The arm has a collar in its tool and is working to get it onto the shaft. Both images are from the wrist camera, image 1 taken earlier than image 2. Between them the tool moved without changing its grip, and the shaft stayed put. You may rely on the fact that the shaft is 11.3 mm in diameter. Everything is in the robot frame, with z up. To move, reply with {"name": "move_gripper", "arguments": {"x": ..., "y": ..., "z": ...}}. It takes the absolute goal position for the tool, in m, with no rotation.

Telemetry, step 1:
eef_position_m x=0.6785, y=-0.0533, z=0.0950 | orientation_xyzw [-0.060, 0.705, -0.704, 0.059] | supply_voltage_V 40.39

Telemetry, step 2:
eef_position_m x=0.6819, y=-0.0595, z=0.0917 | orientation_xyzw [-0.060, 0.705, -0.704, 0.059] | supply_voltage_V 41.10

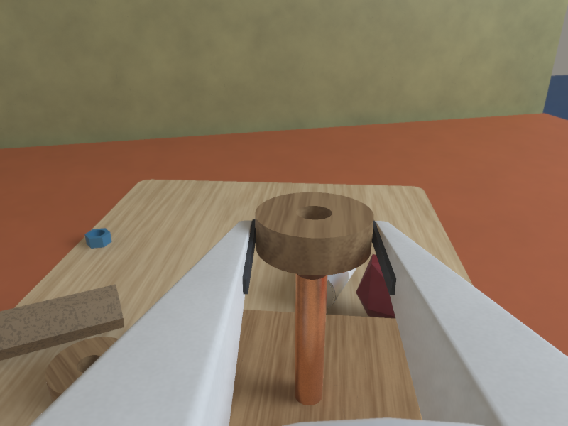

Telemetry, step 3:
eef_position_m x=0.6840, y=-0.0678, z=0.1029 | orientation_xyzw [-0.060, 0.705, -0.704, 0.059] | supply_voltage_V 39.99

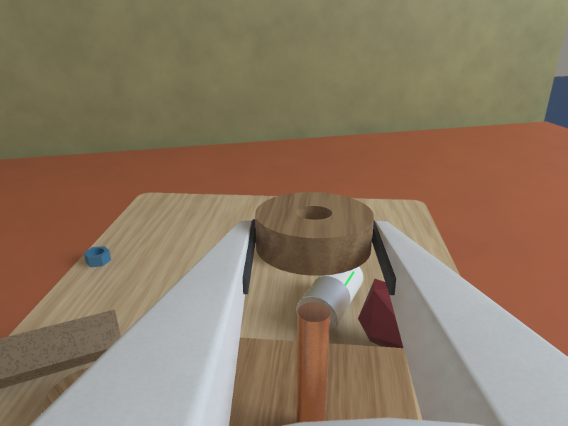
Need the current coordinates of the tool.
x=0.6840, y=-0.0678, z=0.1029
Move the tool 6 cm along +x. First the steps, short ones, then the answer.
Now at x=0.6840, y=-0.0678, z=0.1029
Move by x=0.0600, y=0.0000, z=0.0000
x: 0.6840 + 0.0600 = 0.7440
y: -0.0678 + 0.0000 = -0.0678
z: 0.1029 + 0.0000 = 0.1029
=> {"name": "move_gripper", "arguments": {"x": 0.7440, "y": -0.0678, "z": 0.1029}}
